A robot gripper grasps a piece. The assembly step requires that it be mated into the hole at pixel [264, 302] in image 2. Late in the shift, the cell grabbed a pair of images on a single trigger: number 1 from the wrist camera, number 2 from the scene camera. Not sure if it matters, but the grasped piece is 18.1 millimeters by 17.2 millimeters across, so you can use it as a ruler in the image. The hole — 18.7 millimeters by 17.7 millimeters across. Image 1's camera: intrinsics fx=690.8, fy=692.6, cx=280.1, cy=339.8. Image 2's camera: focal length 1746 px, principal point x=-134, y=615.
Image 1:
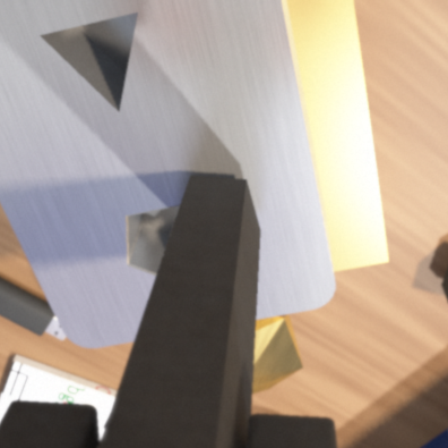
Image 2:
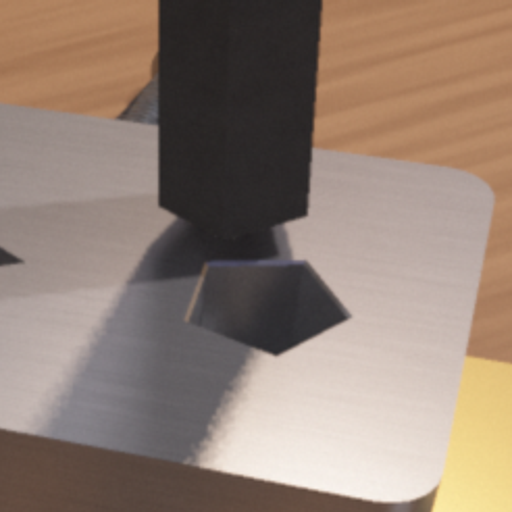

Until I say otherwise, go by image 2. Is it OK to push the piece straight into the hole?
Not yet. Swing the piece's tail end 4.5° to the right, pivoting on its tip. Turn it 16.2° anticlockwise, as seen from its tail end. Move the piece 5.1 mm to the right and 14.5 mm toward the viewer. Then push it straight in.
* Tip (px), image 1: x=217, y=213
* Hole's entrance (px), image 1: x=165, y=244
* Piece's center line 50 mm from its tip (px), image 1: x=191, y=341
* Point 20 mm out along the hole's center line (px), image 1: x=152, y=294
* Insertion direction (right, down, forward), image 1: [-0.01, -0.59, 0.81]
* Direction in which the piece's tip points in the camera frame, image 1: [0.00, -0.52, 0.85]
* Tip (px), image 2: x=235, y=200
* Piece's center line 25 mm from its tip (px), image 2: x=242, y=6
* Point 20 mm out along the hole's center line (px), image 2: x=287, y=154
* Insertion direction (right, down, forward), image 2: [0.04, 0.68, 0.73]
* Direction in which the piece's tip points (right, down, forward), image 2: [0.12, 0.71, 0.70]
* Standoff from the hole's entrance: 4.1 mm
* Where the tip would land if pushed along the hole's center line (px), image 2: x=232, y=228
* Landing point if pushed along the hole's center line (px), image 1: x=218, y=204
